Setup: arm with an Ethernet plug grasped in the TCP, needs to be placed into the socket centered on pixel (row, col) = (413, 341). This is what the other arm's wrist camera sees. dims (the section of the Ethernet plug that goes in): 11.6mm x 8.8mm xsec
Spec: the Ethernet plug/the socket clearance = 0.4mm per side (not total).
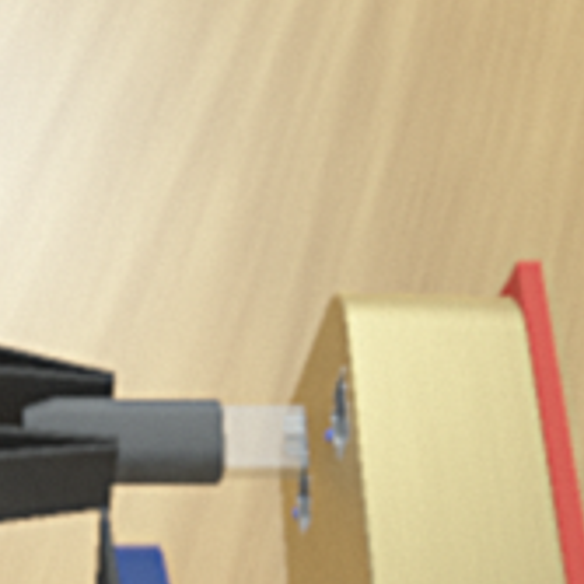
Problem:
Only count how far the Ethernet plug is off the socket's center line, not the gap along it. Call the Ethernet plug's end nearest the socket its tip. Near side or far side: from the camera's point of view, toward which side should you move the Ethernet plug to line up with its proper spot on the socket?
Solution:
Near side

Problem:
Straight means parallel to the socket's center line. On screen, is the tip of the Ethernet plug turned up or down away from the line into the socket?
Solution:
up

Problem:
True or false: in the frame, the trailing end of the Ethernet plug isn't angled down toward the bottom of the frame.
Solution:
False

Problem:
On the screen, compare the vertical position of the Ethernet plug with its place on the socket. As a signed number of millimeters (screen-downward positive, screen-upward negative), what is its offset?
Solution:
+5.3 mm

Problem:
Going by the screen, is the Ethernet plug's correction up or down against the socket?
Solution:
The correction is up on the screen.

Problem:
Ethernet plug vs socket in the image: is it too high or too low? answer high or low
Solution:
low
